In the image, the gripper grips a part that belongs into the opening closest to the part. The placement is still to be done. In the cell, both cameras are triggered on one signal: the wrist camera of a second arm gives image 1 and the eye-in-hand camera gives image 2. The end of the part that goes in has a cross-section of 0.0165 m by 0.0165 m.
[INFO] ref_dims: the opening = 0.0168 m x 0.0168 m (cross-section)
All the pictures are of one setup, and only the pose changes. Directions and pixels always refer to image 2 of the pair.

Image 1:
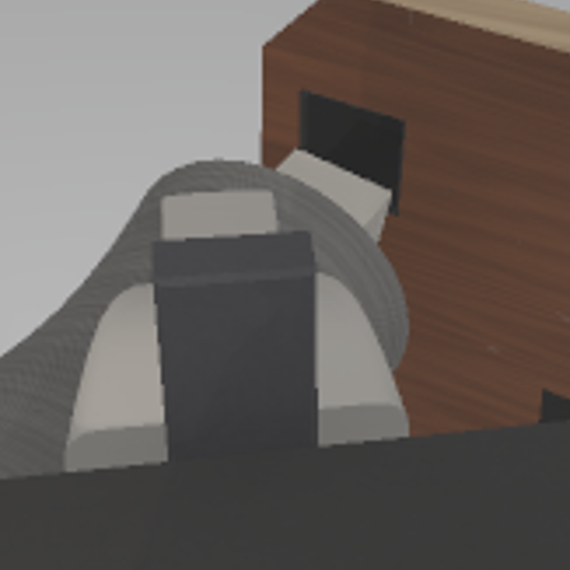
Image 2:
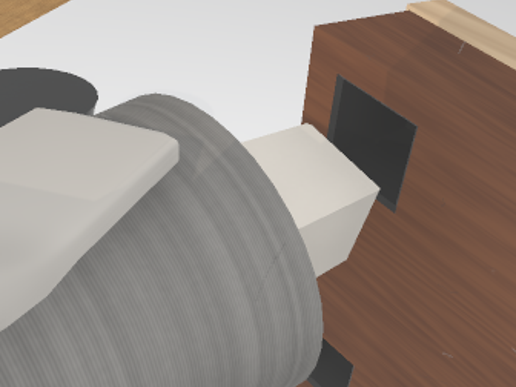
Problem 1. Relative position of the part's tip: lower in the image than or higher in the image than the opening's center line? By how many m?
0.0048 m lower
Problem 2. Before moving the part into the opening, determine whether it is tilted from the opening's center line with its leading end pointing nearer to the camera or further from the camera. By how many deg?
3° further
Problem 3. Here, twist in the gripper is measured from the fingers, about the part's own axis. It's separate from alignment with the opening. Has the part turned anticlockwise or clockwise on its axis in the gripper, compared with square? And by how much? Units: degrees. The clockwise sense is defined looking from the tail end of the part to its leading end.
13° clockwise
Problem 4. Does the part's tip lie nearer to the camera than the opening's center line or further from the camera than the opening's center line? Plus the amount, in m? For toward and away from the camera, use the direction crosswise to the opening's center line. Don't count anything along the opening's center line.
0.0018 m further
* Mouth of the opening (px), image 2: (366, 144)
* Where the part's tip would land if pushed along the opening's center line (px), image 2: (371, 172)

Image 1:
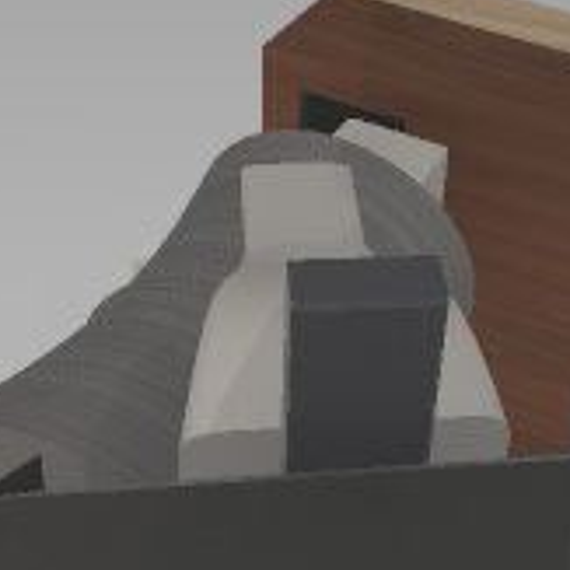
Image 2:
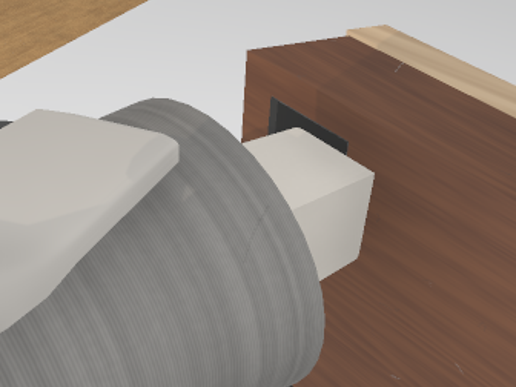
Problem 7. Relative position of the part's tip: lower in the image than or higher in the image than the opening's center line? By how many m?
0.0060 m lower
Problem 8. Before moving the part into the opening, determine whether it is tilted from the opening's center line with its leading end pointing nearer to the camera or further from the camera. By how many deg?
0°
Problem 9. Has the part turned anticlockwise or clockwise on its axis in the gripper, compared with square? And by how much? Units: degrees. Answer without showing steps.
0°
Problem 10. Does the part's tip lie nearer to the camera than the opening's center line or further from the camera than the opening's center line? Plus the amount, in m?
0.0074 m nearer
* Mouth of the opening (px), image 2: (302, 164)
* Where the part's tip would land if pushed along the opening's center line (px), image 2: (342, 186)
